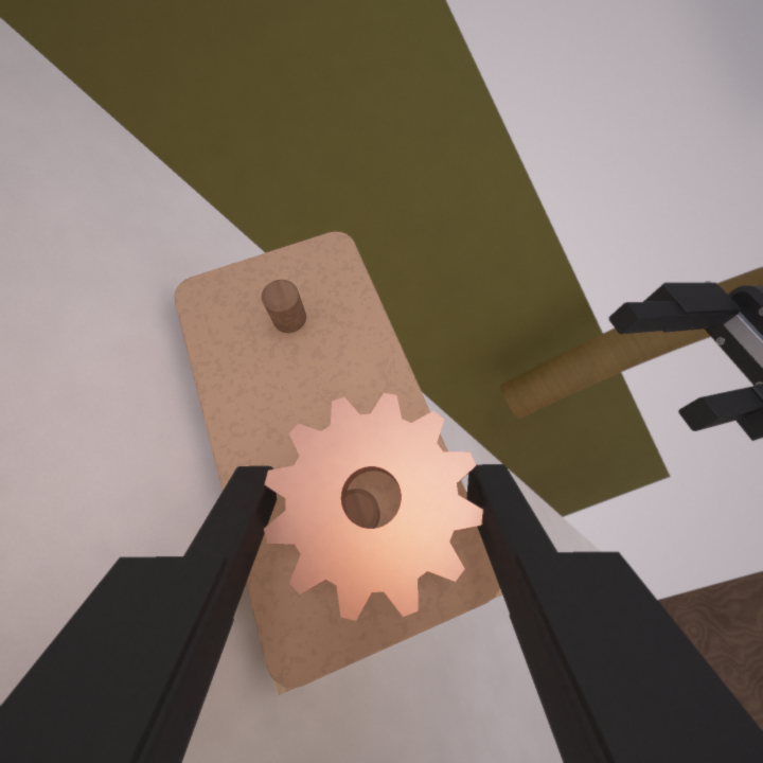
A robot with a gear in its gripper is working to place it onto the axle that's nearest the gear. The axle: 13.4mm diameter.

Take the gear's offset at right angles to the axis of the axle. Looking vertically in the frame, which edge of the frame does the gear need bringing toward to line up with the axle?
The bottom edge
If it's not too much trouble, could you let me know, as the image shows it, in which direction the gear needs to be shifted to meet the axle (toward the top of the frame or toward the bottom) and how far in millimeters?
Toward the bottom of the frame, 3 mm
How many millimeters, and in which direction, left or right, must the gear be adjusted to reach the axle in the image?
5 mm, left
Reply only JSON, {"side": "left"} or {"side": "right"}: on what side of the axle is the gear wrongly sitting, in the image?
{"side": "right"}
